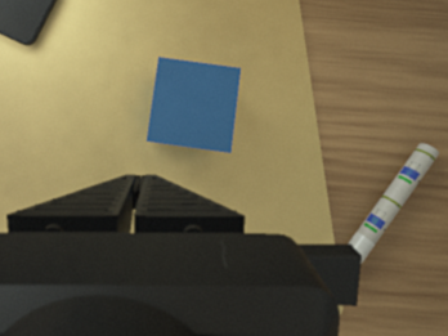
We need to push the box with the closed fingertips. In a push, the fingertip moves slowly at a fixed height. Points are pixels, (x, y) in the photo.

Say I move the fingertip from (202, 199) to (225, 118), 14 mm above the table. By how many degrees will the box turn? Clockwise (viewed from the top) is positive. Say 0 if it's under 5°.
-23
